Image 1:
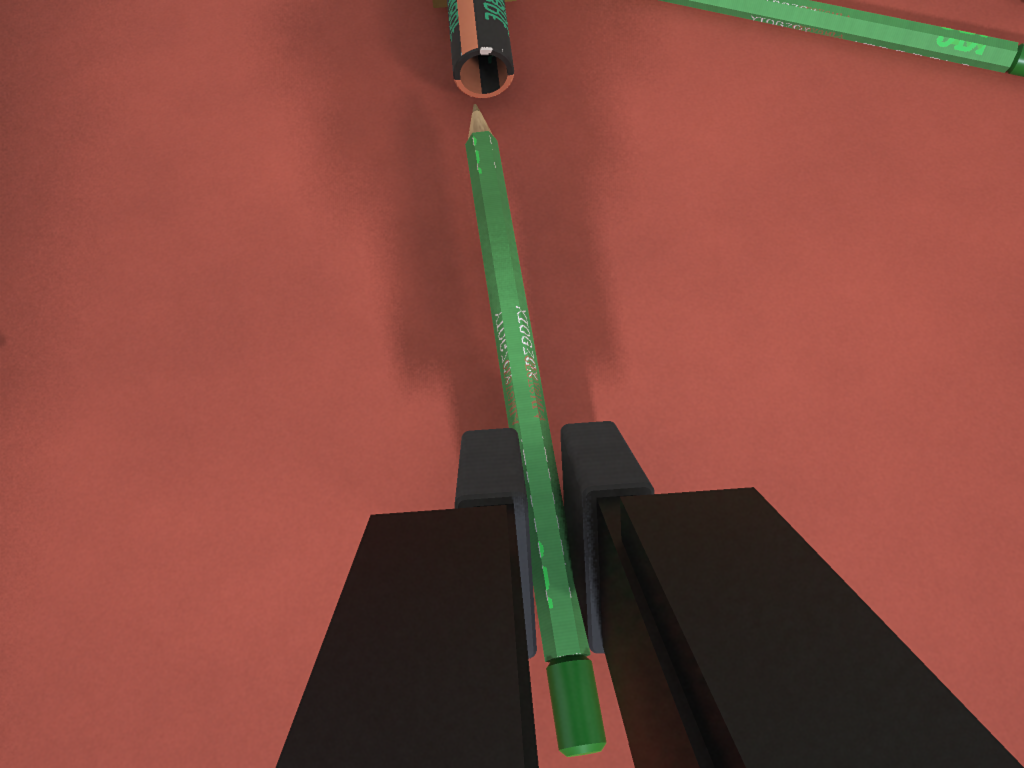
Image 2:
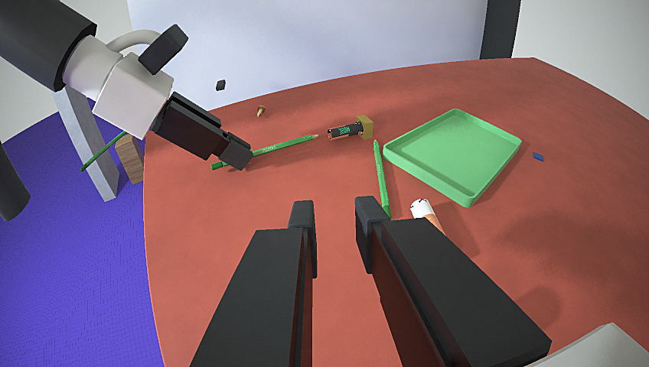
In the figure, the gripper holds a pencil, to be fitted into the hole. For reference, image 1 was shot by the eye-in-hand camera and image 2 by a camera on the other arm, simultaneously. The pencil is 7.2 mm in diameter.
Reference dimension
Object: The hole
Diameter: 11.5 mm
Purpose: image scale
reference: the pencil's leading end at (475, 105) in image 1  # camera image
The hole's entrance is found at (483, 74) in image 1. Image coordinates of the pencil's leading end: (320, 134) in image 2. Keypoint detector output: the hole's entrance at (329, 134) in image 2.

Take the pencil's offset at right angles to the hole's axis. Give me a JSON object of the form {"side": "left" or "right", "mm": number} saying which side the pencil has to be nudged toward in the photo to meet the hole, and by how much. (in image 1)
{"side": "right", "mm": 2.8}
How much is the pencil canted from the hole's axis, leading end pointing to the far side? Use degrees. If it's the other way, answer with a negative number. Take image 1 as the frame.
-1
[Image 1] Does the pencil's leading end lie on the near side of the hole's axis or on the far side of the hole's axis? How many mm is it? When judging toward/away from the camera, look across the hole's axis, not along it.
1.5 mm to the near side
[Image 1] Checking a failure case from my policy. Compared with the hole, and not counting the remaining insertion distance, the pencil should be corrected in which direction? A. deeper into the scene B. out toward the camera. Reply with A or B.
A
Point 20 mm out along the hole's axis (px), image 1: (490, 134)
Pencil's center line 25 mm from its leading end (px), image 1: (488, 186)
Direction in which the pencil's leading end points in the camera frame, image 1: [-0.14, -0.87, 0.47]
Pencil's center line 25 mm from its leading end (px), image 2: (301, 140)
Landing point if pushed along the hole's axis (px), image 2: (328, 132)
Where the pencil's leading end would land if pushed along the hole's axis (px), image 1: (471, 70)
